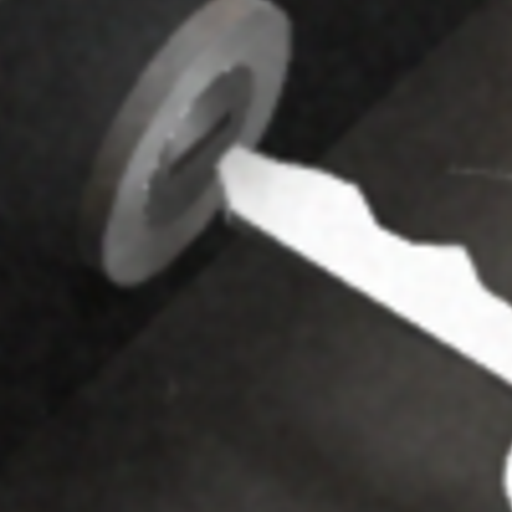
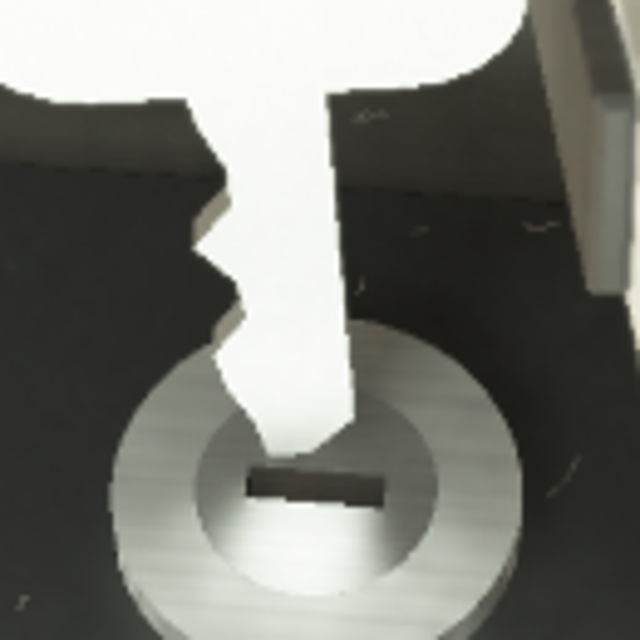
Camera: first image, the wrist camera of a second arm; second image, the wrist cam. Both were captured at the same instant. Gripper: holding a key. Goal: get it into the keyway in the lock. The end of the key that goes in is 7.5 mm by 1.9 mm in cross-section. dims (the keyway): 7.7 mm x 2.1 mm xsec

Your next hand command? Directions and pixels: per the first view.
Tilt the key's rear end 3° toward the viewer, pivoting on its leading end. Turn it 7° clockwise, as seen from its rear end. Shift the key 2.6 mm toward the viewer. Then push it straight in.
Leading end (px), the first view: [224, 162]
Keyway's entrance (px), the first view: [198, 146]
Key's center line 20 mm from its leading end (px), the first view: [458, 305]
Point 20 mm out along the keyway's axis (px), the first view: [430, 285]
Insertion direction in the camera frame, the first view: [-0.80, -0.50, 0.33]
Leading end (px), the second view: [288, 440]
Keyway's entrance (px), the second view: [315, 487]
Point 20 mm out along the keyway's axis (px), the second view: [302, 269]
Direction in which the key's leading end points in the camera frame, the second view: [0.08, 0.76, 0.65]
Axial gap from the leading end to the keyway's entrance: 1.4 mm
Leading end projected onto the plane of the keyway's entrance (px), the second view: [289, 454]
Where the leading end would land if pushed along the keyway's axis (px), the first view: [208, 152]
